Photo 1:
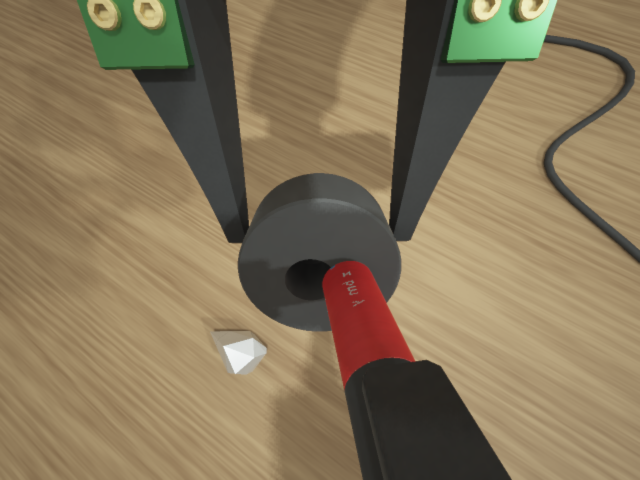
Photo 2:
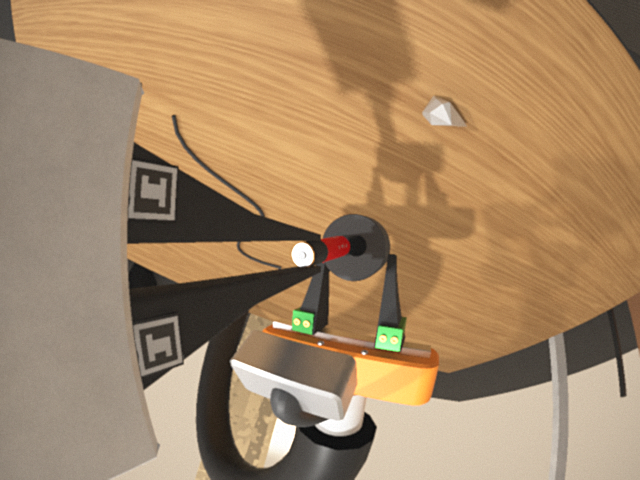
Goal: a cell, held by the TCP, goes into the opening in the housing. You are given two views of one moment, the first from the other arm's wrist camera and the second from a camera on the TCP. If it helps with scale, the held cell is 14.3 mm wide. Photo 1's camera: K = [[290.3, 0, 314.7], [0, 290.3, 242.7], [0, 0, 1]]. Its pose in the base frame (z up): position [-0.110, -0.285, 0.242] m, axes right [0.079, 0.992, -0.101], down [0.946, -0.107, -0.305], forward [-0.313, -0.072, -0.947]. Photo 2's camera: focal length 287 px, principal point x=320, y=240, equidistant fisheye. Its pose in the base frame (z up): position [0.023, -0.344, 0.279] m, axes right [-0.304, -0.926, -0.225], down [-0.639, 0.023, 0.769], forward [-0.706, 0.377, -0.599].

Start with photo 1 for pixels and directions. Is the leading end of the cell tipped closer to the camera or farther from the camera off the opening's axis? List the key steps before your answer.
Leading end at x=347, y=282
20 mm back along its center line: x=365, y=333
If it were straight, that would be at x=355, y=338
The difference has a component of 4.0 px closer to the camera
At about 3.12 px/mm, that's 4.0 / 3.12 = 1.3 mm
Its rear end leans asin(1.3 / 20) = 4° that way, so its leading end points farther from the camera
=> Farther
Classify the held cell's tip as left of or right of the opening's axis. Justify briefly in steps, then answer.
Leading end at x=347, y=282, opening at x=310, y=280
Gap along the axis ≈ 2.1 mm
Pushed straight in, it lands at x=346, y=277
Its miss has a component of 36.1 px right
Scale that way ≈ 3.45 px/mm
Offset = 36.1 / 3.45 = 10.5 mm
=> Right
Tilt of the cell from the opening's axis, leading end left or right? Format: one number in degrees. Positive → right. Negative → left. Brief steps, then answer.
Leading end at x=347, y=282
20 mm back along its center line: x=365, y=333
If it were straight, that would be at x=355, y=338
The difference has a component of 9.9 px right
At about 4.52 px/mm, that's 9.9 / 4.52 = 2.2 mm
Its rear end leans asin(2.2 / 20) = 6° that way, so its leading end points left
=> -6
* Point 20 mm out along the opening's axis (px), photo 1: x=309, y=334
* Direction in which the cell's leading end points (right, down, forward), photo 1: [-0.10, -0.45, 0.89]
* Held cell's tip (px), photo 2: x=340, y=246
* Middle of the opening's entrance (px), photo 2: x=356, y=245
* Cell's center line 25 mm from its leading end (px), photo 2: x=323, y=250
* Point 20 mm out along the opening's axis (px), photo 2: x=347, y=247
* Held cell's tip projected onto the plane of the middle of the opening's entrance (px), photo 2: x=341, y=245
